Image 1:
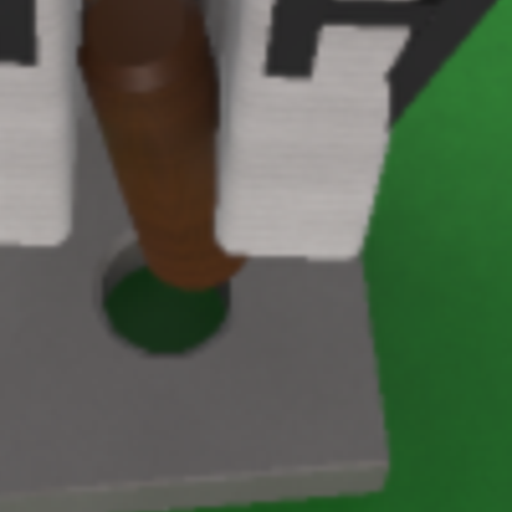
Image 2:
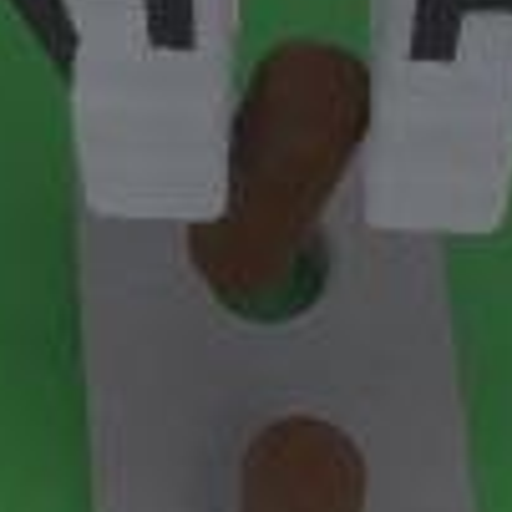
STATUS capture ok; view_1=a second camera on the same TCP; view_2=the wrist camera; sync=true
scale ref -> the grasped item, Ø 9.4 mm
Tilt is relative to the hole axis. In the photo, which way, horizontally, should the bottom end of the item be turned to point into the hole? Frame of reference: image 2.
Right
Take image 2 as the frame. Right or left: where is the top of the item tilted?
right
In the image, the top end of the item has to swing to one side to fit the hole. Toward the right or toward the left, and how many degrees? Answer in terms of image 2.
Toward the left, 10°
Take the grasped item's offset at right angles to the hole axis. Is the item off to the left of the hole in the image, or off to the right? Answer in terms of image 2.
It's off to the left.
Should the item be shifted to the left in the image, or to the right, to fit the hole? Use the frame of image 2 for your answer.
It should be shifted to the right.
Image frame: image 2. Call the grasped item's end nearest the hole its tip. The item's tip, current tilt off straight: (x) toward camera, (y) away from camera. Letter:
y
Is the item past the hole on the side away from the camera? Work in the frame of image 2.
No
